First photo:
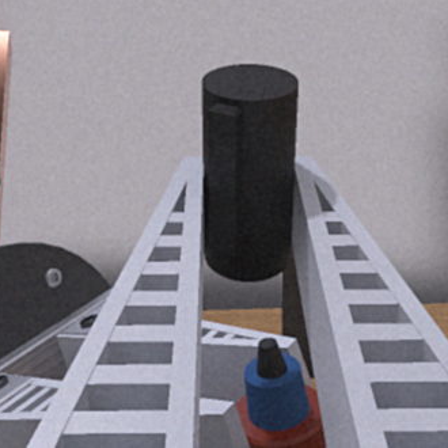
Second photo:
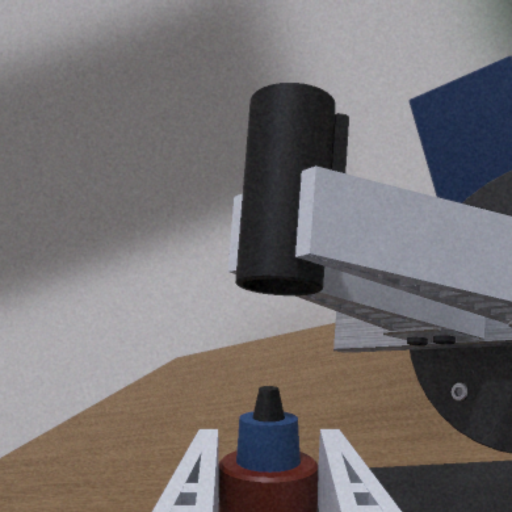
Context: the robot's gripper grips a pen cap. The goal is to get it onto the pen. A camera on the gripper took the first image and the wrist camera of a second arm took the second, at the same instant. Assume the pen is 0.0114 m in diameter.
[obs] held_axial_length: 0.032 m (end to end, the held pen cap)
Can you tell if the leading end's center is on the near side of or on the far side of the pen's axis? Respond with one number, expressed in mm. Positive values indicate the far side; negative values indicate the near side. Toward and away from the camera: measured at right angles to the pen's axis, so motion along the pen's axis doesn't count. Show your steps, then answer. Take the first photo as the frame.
The first photo: leading end at [247, 255], pen at [267, 342]
The second photo: leading end at [278, 287], pen at [268, 388]
Let g be the gap along the axis, d the offset away from the first photo's camera, and s the offset to the right in the first photo
s ≈ -0.9 mm
In the first photo it looks 14.3 mm out along the axis: 0.86 g + 0.51 d = 14.3
In the second photo it looks 1.6 mm across the axis (right is positive): -0.75 d - 0.67 s = 1.6
Solving: g = 17.4 mm, d = -1.3 mm
So: -1.3

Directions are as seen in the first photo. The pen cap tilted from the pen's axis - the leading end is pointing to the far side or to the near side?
far side
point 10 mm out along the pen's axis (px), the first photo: [258, 290]
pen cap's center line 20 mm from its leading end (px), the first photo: [248, 152]
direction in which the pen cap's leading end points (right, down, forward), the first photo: [0.00, 0.92, 0.38]
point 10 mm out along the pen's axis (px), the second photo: [269, 331]
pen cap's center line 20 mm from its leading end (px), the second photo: [287, 173]
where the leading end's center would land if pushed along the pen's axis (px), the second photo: [277, 388]
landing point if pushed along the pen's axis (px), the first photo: [263, 347]
